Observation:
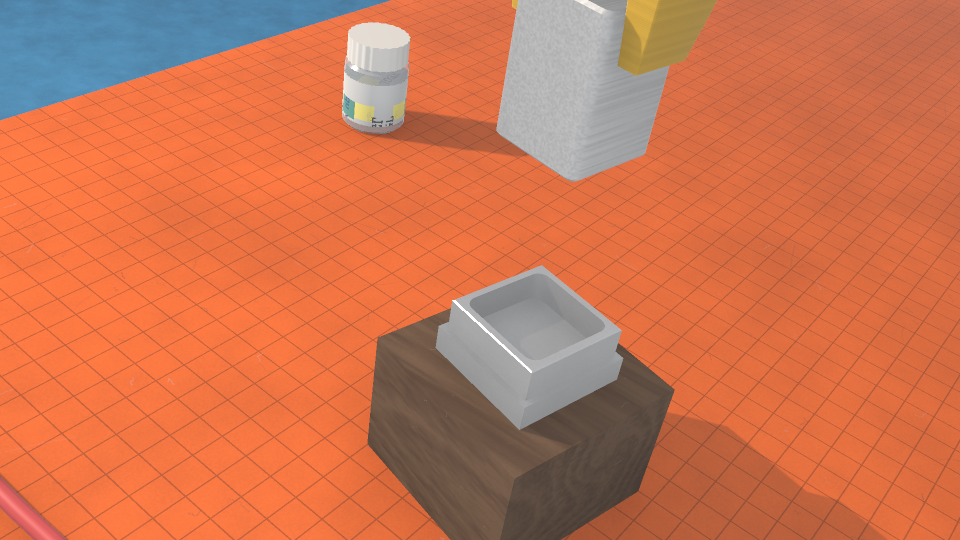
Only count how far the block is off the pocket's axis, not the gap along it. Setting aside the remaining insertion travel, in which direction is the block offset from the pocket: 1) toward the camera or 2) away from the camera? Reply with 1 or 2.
1
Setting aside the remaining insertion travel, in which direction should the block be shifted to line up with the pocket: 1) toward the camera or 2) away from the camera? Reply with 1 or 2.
2
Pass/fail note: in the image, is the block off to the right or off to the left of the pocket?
Off to the left
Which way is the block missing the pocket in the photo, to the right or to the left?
It's missing it to the left.
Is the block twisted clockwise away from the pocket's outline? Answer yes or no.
No
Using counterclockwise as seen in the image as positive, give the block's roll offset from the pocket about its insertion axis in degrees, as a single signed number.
3
